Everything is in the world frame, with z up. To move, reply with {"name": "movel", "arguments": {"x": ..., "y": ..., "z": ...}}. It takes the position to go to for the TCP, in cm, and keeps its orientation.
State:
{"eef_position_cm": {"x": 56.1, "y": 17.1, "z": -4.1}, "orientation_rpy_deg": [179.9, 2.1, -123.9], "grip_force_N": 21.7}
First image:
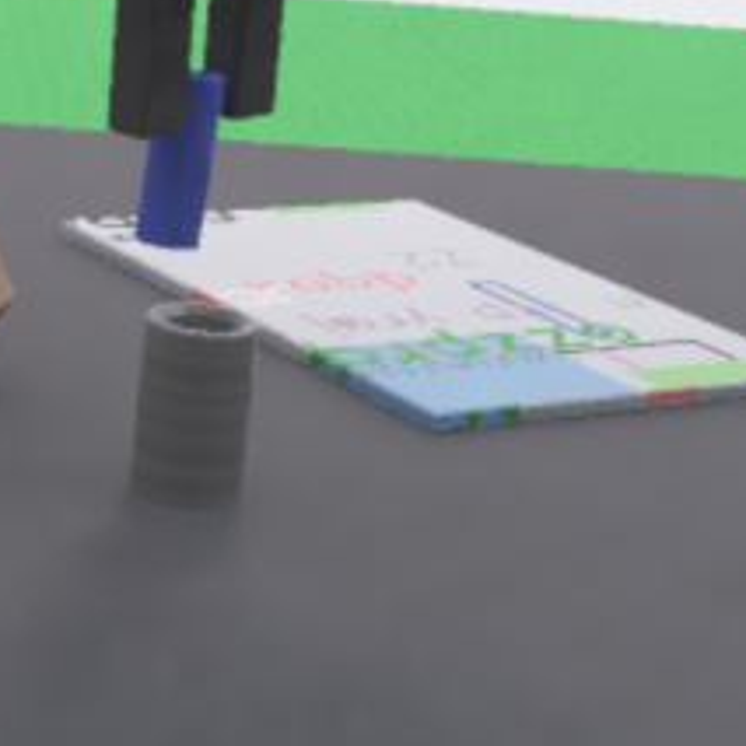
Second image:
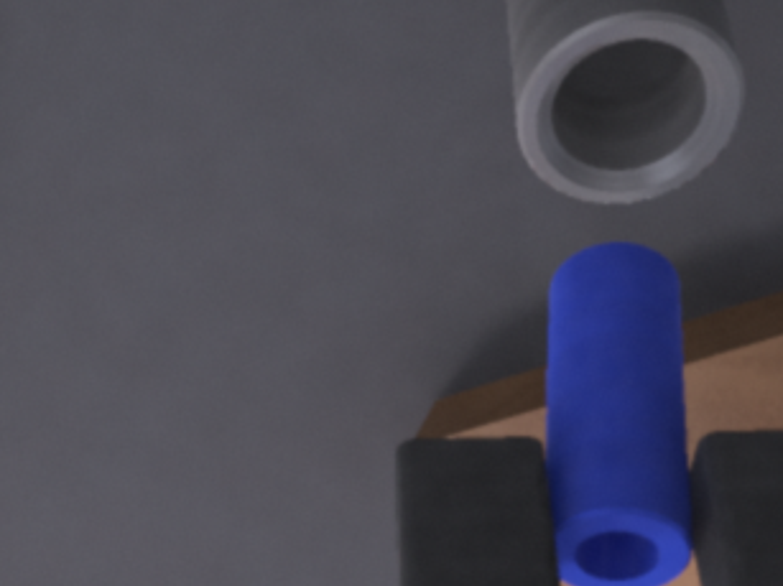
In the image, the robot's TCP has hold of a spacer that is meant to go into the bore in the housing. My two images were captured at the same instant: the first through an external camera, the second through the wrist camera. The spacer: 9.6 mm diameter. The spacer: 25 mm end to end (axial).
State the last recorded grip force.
21.7 N
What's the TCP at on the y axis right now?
17.1
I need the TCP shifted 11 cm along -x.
{"name": "movel", "arguments": {"x": 45.1, "y": 17.1, "z": -4.1}}
